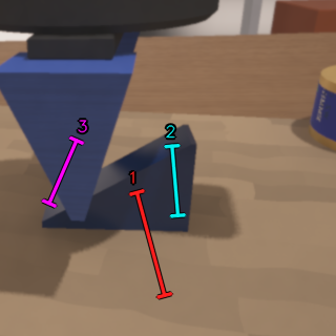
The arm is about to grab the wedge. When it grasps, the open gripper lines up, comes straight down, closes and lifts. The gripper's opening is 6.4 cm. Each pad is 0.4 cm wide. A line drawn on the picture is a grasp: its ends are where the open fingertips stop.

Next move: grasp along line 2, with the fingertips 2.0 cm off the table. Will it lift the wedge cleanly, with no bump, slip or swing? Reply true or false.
true
